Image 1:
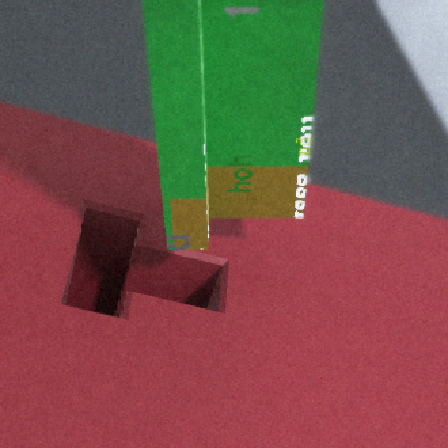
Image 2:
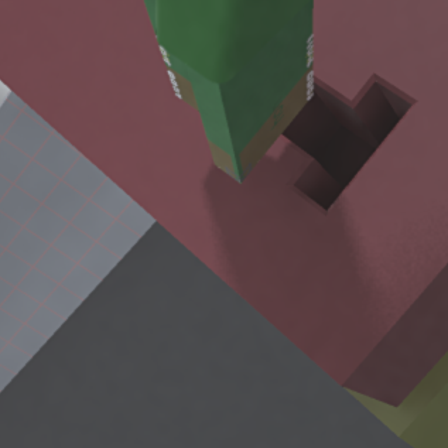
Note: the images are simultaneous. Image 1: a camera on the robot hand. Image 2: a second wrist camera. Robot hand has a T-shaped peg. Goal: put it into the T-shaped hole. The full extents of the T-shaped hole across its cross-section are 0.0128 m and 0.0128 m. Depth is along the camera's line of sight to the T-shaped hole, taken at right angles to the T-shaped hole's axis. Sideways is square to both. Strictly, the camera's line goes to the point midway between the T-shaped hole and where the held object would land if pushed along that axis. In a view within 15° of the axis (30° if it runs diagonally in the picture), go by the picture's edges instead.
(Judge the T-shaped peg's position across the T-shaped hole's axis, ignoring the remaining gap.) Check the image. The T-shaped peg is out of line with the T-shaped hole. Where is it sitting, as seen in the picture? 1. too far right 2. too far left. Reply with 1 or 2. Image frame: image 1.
1
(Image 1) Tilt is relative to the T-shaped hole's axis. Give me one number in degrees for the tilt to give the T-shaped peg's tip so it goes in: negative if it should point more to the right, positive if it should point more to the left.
+13°
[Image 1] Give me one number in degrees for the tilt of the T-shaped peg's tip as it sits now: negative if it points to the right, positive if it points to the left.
-13°
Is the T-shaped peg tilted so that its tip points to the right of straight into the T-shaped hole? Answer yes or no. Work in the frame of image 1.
yes
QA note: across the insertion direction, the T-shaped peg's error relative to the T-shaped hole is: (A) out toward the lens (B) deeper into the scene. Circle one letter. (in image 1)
B
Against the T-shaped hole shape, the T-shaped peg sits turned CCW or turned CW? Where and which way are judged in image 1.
CCW
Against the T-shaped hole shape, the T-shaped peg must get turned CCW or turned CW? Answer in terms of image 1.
CW
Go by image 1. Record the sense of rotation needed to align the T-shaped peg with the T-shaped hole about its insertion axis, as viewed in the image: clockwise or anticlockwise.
clockwise
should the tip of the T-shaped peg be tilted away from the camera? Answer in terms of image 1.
no
